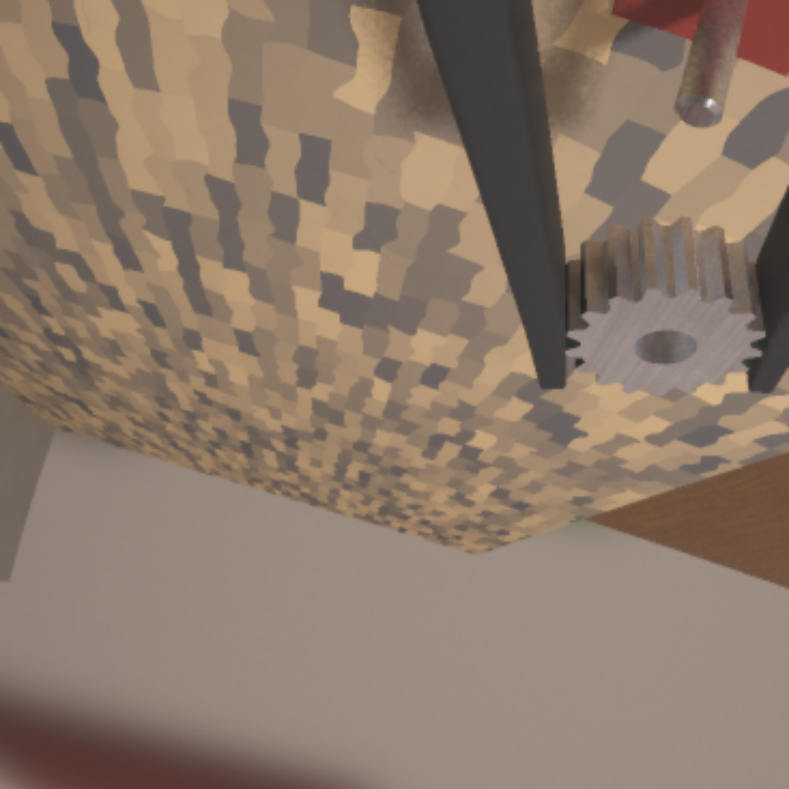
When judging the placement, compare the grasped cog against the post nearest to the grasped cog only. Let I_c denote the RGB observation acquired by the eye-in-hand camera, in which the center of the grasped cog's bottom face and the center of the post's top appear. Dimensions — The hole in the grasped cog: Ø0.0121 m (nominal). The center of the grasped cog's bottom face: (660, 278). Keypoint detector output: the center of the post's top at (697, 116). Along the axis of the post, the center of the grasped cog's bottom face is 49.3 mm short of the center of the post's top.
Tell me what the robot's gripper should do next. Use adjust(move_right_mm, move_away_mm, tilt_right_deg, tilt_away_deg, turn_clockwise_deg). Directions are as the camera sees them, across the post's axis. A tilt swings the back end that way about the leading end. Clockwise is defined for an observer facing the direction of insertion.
adjust(-0.8, 3.6, -14, 8, 0)
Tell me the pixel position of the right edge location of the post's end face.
(714, 120)
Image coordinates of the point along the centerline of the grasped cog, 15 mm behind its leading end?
(664, 339)
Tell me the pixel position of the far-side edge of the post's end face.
(694, 127)
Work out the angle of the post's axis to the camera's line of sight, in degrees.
47°
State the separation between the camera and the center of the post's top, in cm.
19.1 cm
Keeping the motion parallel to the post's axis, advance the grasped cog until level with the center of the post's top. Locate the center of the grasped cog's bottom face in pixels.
(703, 107)
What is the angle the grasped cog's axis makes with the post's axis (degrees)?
16°
